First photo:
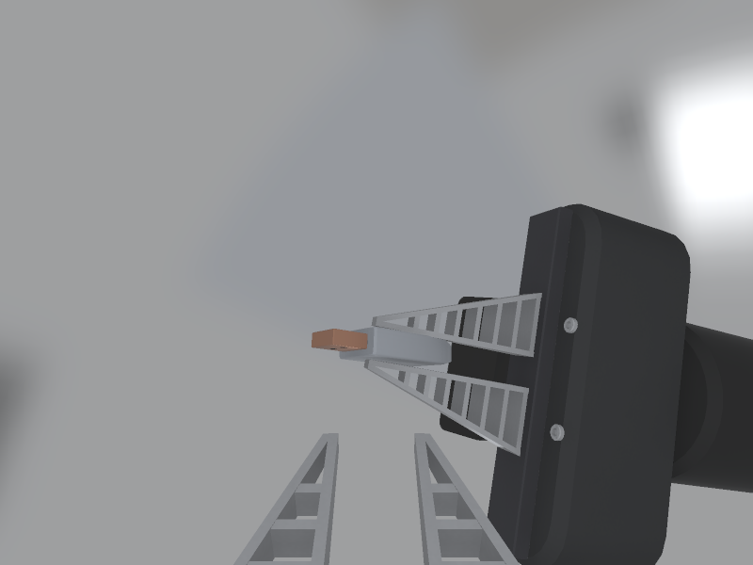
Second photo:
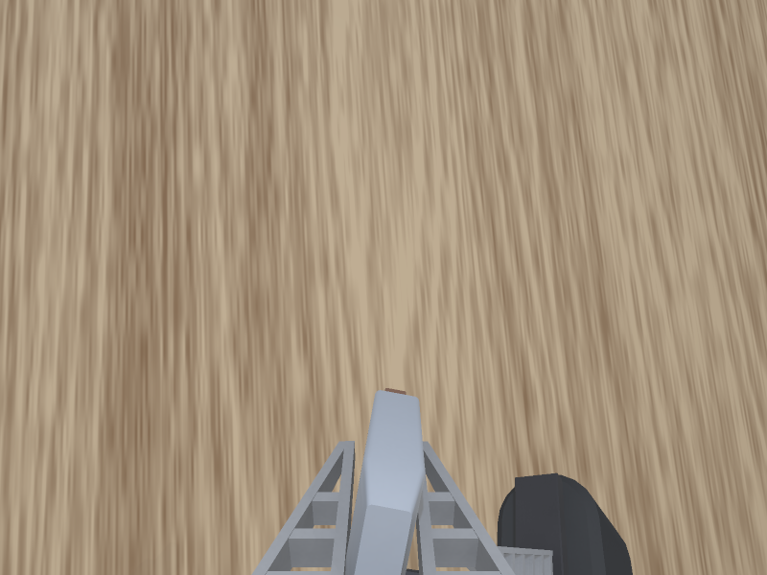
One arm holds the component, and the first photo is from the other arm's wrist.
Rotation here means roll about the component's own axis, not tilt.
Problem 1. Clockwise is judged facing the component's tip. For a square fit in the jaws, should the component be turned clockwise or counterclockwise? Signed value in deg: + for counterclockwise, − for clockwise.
-10

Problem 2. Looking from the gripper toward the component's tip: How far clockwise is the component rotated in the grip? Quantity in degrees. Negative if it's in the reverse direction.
10

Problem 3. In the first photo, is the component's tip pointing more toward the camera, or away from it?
Toward

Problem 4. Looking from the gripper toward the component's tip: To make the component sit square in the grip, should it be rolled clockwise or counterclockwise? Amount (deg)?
Counterclockwise, 10 degrees
